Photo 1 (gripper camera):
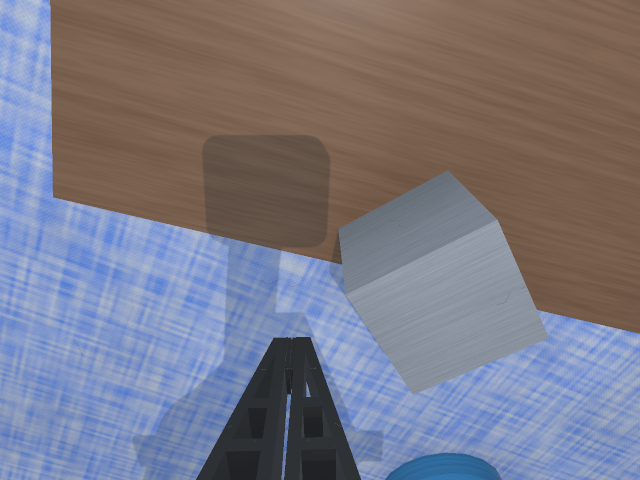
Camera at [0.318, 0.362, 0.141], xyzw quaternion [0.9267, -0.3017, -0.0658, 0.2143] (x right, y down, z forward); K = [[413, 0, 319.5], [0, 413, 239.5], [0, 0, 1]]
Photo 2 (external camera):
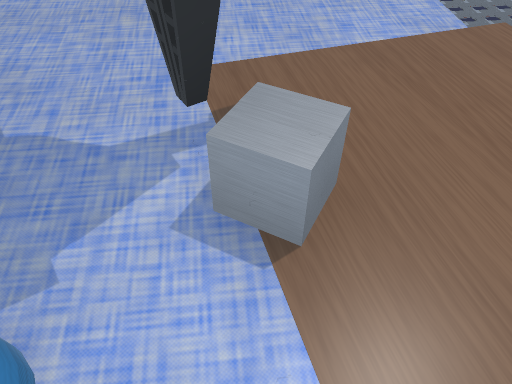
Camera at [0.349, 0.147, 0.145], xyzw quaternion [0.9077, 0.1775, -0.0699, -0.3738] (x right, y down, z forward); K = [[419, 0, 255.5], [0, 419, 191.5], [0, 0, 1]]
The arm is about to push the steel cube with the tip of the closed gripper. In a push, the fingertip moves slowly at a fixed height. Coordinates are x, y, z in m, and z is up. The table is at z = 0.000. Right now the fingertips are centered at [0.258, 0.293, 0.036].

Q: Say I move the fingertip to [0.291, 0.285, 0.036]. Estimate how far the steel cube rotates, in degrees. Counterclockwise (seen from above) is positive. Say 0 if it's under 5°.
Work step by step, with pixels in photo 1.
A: The push goes from [292, 349] to [395, 317].
In photo 1, it goes mostly right.
The center of mass is at [431, 277]. Projected to the push's height, it's at [442, 300].
The push's line passes through the center of mass.
Pushing right, through the center of mass, slides it with almost no turn.
Answer: 0
